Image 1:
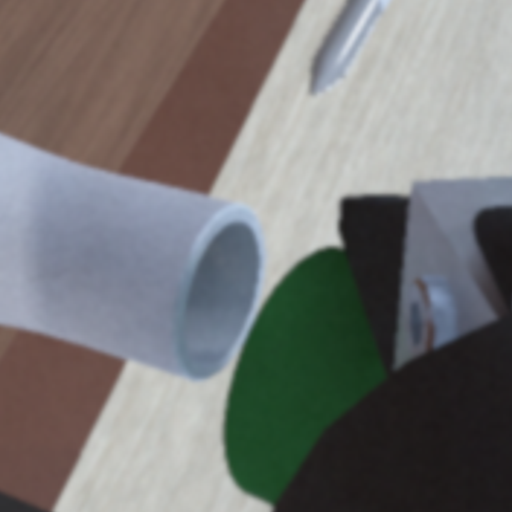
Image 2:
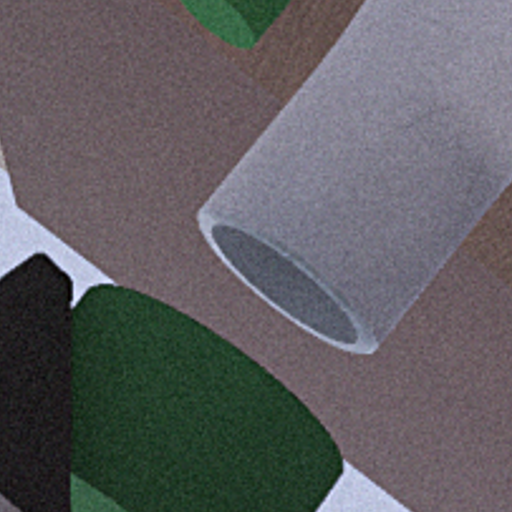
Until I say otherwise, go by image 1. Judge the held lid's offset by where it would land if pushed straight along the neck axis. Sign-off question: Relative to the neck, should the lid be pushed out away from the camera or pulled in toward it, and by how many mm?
Out away from the camera, 3.2 mm

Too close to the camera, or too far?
Too close.

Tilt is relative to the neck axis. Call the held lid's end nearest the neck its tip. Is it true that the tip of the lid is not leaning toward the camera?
Yes

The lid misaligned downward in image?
Yes

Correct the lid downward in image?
No

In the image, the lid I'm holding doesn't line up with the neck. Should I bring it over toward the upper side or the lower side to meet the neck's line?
upper

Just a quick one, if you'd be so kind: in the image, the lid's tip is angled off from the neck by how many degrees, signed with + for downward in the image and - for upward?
-3°

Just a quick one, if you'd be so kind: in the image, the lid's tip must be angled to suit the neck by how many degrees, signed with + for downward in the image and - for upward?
+3°

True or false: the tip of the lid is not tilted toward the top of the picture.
False
